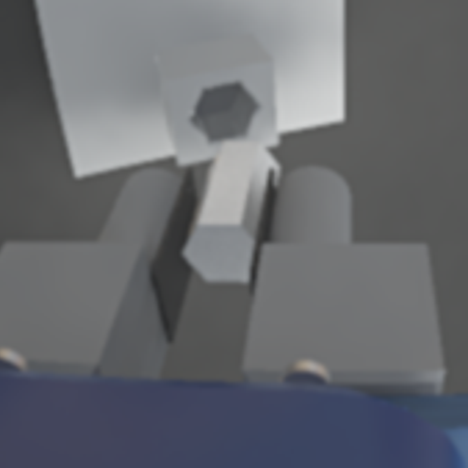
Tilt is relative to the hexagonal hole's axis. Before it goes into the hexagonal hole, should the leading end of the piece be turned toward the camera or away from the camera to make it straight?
toward
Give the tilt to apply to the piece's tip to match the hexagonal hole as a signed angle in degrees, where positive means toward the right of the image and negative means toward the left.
-20.5°
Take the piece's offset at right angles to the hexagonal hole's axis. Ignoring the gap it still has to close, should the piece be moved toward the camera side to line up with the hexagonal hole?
Yes
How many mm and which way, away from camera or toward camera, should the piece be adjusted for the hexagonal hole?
6.2 mm toward the camera.
